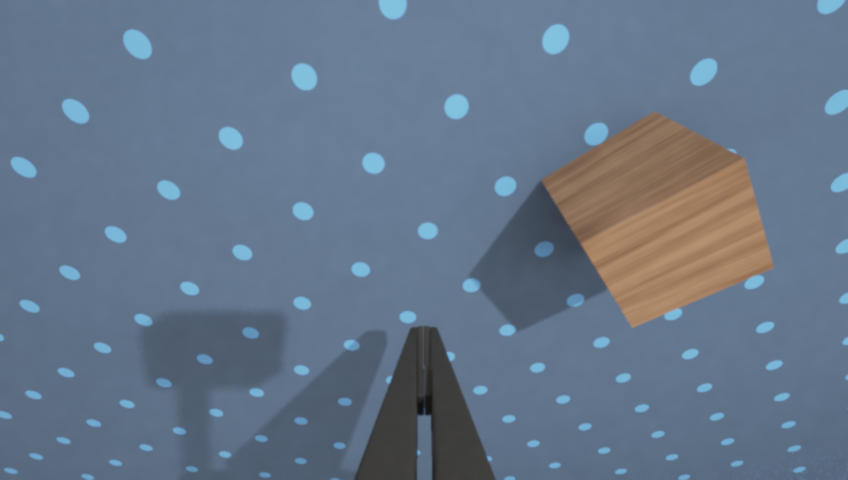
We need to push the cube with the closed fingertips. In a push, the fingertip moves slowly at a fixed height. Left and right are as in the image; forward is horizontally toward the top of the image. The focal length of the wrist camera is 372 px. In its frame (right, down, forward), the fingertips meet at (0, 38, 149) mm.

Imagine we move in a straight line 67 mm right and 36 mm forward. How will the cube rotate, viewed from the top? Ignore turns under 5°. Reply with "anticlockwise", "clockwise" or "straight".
straight
